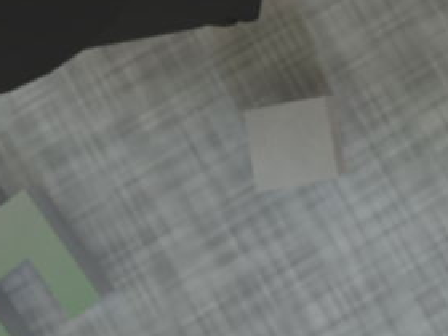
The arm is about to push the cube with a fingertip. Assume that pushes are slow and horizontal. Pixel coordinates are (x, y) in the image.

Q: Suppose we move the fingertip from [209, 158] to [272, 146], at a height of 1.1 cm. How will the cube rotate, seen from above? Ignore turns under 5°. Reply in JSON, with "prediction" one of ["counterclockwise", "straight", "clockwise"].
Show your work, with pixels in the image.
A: In the image, it goes mostly right.
The center of mass is at [297, 141].
The push's line passes through the center of mass.
Pushing right, through the center of mass, slides it with almost no turn.
Answer: {"prediction": "straight"}
